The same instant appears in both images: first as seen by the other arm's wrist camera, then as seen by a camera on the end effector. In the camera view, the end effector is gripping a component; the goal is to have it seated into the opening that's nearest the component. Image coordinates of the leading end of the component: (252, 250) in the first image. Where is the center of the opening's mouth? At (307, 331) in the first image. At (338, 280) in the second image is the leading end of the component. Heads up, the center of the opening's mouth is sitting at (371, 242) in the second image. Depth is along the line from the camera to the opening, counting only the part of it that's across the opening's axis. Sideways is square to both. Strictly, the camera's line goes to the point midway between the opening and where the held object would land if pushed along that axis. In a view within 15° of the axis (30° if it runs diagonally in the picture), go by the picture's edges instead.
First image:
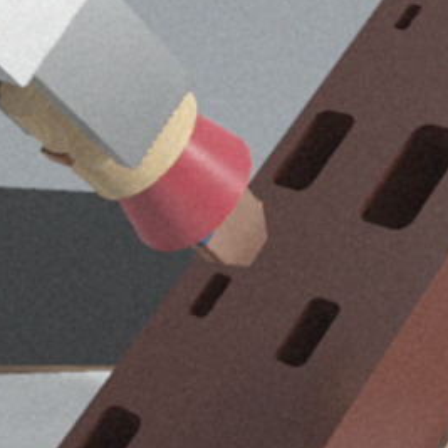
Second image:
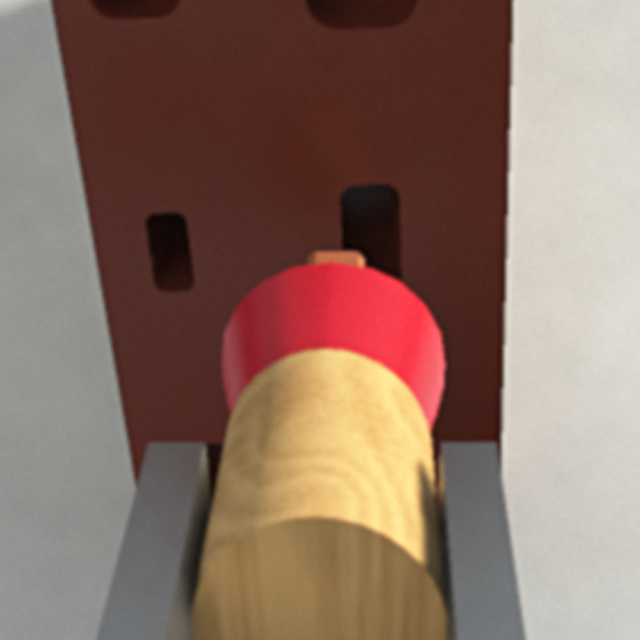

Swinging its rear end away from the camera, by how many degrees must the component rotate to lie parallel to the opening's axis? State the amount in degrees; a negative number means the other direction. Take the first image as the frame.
0.2

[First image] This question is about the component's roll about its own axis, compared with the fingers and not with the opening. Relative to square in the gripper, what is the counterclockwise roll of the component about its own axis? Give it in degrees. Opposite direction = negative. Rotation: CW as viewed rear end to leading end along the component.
0.0

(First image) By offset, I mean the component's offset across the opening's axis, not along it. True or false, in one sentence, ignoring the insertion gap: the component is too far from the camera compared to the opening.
True, it is too far from the camera.

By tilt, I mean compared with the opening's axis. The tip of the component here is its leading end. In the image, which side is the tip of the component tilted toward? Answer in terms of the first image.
Right

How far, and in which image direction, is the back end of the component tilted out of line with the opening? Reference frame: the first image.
6.6° to the left
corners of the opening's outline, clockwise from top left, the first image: (313, 294), (344, 305), (301, 370), (270, 358)
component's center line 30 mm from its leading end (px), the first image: (174, 172)
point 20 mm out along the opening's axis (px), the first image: (270, 280)
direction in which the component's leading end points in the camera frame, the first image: [0.47, 0.49, 0.73]
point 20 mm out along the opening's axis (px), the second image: (377, 291)
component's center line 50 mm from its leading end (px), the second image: (325, 514)
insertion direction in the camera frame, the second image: [-0.04, -0.53, 0.85]
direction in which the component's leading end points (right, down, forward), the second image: [0.00, -0.62, 0.78]
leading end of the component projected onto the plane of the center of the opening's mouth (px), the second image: (335, 222)
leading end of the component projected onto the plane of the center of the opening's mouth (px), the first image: (298, 312)
